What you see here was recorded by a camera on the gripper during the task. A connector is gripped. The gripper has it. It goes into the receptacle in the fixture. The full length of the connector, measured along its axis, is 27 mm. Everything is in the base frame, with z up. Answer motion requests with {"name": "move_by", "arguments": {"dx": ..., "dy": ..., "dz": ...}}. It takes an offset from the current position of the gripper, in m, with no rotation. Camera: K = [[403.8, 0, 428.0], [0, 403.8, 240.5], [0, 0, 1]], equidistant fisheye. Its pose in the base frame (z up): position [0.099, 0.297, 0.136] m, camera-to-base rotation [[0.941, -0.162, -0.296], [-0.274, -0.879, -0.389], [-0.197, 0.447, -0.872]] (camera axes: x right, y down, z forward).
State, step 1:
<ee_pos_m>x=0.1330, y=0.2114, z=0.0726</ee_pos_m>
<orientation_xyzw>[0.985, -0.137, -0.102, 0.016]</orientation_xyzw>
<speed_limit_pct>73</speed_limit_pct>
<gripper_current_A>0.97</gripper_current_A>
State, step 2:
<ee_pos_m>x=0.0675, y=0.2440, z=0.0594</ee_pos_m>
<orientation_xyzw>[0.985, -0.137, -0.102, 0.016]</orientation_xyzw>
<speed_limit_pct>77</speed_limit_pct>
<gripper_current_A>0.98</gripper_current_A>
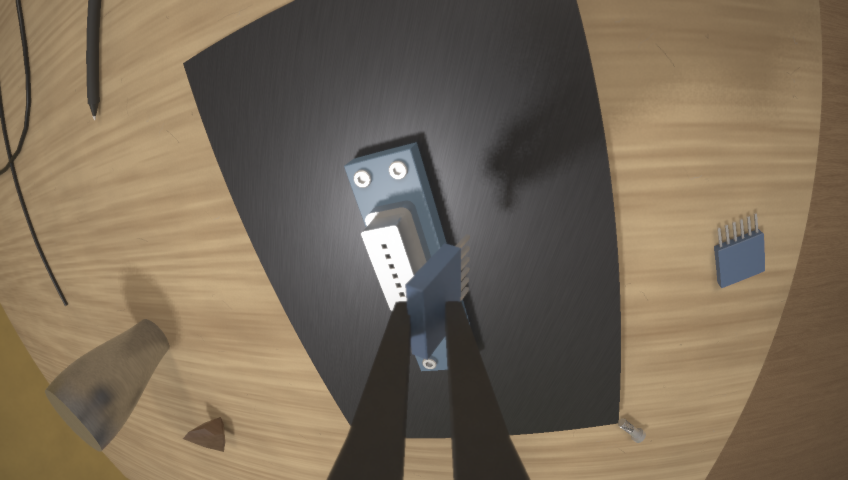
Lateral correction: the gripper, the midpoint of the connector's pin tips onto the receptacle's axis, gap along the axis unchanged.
{"name": "move_by", "arguments": {"dx": -0.0251, "dy": -0.0026, "dz": 0.0000}}
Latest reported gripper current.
0.98 A
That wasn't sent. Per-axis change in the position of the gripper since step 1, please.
x=-0.0655, y=0.0326, z=-0.0132
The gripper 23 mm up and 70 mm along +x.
{"name": "move_by", "arguments": {"dx": 0.0700, "dy": 0.0000, "dz": 0.0230}}
